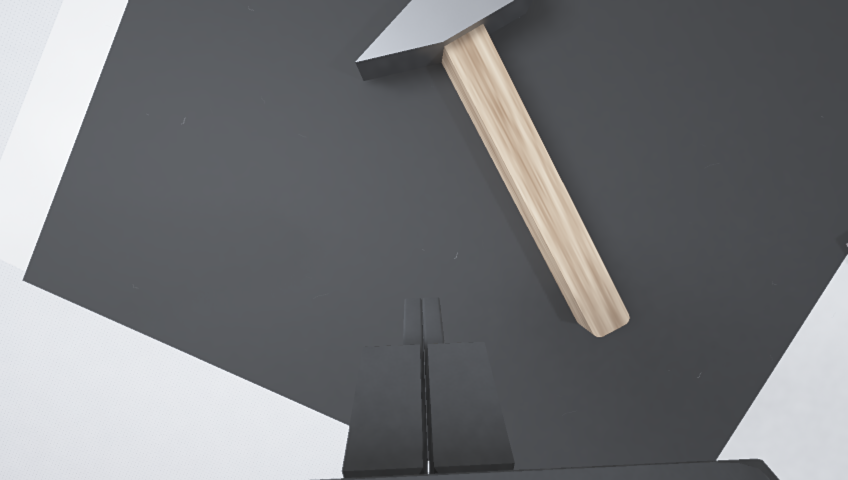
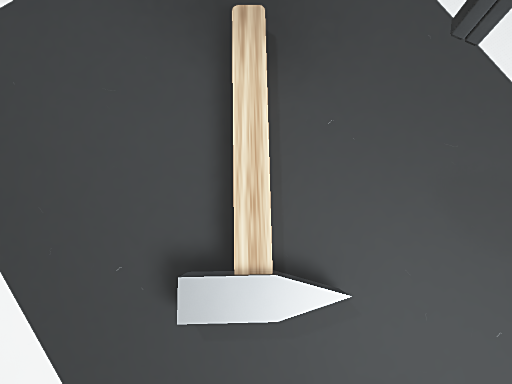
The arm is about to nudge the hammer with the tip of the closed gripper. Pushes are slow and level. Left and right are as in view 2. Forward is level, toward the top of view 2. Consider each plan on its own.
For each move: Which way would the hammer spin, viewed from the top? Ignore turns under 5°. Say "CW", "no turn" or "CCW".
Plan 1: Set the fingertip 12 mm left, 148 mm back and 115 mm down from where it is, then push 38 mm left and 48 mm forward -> CCW
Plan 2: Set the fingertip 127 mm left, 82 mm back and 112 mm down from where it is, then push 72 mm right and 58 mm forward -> CW
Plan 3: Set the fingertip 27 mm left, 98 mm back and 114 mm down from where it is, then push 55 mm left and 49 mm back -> CW
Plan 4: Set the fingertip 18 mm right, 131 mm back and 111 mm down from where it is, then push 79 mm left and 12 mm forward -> no turn
